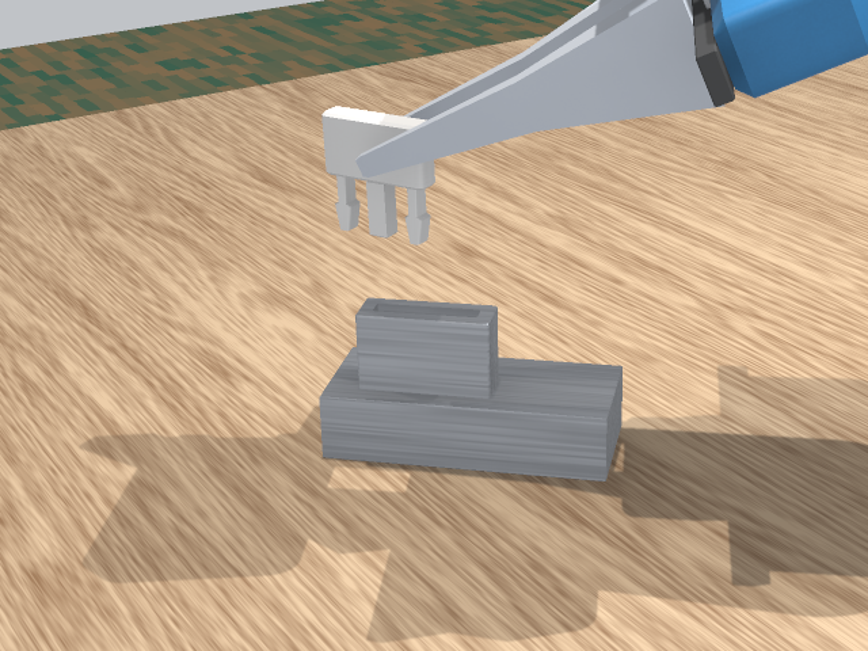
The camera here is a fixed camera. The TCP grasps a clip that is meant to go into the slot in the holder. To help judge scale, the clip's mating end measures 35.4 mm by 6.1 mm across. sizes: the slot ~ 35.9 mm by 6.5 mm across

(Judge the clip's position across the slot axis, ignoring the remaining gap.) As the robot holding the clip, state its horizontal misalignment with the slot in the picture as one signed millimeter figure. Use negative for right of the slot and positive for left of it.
+13.3 mm
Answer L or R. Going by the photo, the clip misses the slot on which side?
L
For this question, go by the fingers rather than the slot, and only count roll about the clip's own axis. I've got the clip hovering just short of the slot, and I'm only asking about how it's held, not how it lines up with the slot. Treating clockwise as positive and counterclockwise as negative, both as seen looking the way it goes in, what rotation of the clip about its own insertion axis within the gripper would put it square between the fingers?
-27°
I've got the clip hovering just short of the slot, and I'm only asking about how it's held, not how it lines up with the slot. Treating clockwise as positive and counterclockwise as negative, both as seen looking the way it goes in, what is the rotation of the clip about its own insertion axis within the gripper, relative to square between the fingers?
27°
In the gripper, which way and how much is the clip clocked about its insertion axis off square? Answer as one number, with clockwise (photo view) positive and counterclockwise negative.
27°
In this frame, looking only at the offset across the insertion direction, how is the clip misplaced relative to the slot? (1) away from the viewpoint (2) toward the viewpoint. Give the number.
1
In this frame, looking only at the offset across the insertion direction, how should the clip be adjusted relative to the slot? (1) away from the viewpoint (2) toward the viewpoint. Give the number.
2
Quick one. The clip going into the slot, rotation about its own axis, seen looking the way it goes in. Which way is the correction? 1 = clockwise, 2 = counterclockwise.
2
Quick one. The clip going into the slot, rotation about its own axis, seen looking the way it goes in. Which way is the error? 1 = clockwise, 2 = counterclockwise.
1
